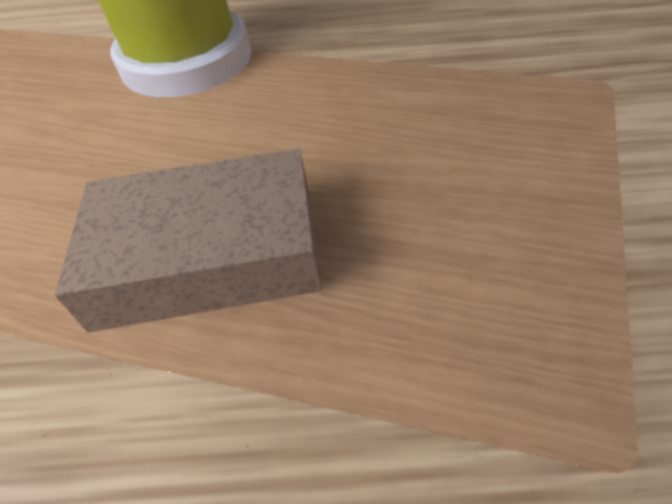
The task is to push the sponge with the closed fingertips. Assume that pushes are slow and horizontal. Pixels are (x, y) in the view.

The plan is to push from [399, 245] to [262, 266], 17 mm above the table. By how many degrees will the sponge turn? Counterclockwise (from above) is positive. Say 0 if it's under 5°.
-17
